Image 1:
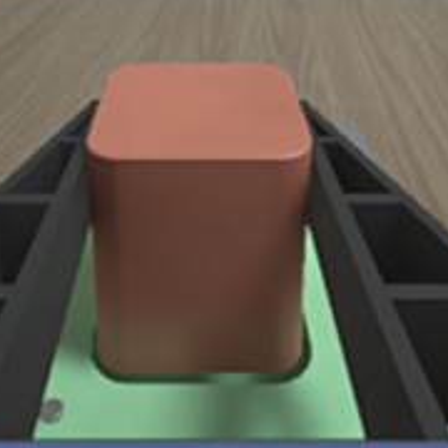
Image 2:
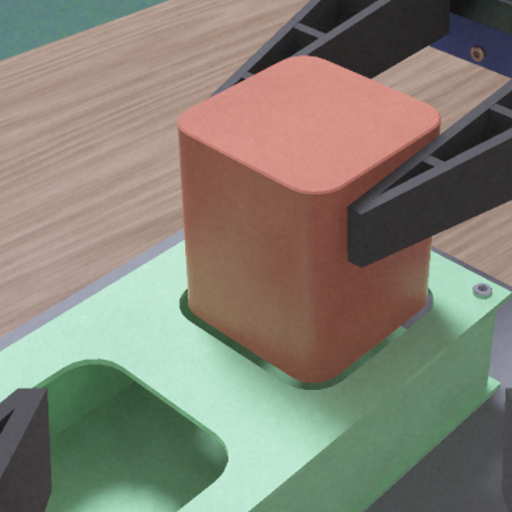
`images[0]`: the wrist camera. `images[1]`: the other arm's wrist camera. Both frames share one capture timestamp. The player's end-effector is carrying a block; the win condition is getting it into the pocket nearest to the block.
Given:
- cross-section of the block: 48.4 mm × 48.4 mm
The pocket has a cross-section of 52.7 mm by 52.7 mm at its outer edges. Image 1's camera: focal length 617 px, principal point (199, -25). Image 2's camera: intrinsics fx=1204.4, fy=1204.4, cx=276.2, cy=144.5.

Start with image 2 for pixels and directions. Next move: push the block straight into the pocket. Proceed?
Yes. It's lined up and straight, so push it straight in.
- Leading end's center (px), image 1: (199, 294)
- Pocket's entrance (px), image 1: (201, 295)
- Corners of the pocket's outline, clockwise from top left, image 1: (114, 229), (287, 229), (320, 384), (83, 384)
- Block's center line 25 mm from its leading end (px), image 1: (199, 212)
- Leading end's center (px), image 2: (307, 300)
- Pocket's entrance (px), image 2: (306, 299)
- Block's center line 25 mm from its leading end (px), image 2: (308, 222)
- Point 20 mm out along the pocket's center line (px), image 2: (306, 238)
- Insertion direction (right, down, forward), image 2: [0.01, 0.84, 0.54]
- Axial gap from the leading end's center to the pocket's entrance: 0.2 mm
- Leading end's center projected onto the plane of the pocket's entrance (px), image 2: (307, 300)
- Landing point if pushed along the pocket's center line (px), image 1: (199, 295)
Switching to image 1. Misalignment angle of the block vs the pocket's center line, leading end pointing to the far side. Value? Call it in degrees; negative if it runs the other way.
0
